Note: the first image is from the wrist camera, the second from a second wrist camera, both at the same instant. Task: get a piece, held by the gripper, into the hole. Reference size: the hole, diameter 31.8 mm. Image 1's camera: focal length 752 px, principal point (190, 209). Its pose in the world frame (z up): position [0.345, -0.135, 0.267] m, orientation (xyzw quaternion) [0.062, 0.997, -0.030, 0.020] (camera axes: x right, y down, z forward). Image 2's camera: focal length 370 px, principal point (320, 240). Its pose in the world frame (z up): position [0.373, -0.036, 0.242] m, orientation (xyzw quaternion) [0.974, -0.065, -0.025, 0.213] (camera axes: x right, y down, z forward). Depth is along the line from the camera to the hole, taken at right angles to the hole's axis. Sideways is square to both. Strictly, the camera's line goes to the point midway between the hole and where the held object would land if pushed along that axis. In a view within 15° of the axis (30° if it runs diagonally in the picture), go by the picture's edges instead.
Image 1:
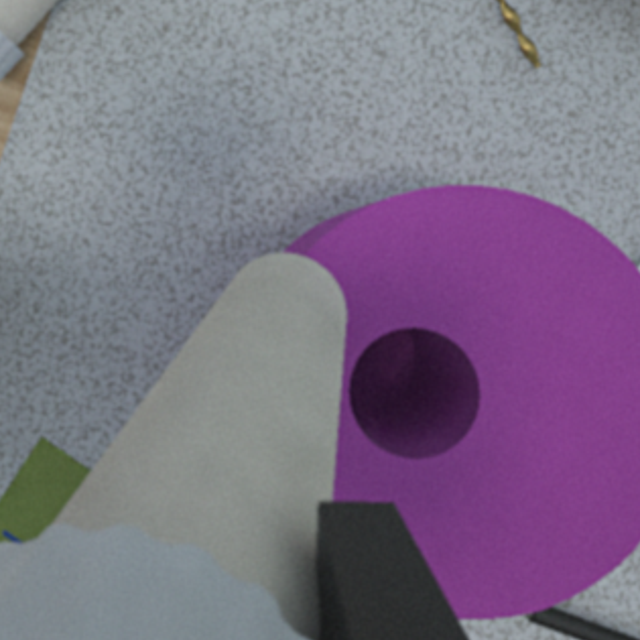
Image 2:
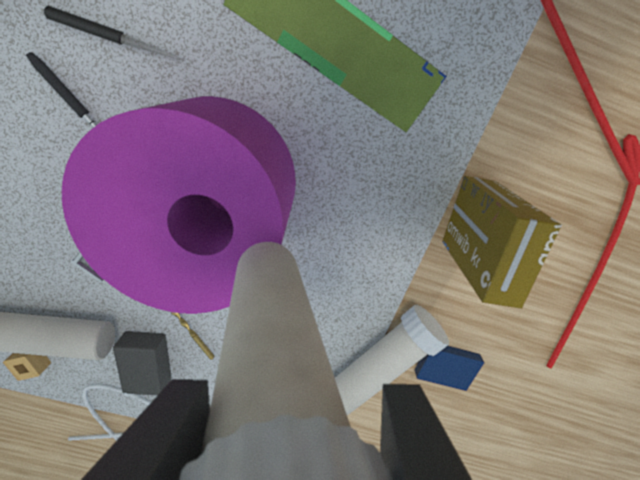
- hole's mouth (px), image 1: (414, 393)
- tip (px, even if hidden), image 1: (284, 311)
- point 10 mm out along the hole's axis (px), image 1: (425, 401)
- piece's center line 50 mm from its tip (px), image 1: (255, 388)
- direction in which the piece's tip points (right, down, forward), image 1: [0.22, -0.14, 0.97]
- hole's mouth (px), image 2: (200, 226)
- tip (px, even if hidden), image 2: (267, 270)
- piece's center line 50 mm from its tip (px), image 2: (270, 314)
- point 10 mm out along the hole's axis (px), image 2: (193, 234)
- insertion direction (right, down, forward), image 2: [0.02, -0.42, 0.91]
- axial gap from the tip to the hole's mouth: 7.5 mm
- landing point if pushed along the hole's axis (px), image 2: (269, 263)
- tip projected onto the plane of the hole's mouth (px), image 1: (282, 309)
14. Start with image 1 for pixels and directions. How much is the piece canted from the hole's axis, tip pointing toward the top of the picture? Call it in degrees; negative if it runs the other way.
+11
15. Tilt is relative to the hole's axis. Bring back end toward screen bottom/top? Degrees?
Toward screen top, 11°
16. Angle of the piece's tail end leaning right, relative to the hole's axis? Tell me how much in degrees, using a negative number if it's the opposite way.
-10
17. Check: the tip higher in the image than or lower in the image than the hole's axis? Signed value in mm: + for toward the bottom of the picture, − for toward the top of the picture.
-20.3
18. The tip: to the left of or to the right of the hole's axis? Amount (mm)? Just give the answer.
left, 32.0 mm
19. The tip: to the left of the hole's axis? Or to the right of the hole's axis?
left
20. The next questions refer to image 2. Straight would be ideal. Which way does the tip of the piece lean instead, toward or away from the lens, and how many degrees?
Away from the lens, 15°
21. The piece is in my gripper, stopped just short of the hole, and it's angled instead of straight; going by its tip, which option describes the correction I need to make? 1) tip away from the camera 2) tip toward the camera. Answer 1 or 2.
2
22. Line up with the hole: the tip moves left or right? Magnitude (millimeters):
left, 37.9 mm
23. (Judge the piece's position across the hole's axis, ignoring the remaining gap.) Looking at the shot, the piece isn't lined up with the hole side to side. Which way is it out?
Right
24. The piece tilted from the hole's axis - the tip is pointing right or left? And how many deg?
left, 3 deg
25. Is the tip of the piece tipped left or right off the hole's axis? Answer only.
left
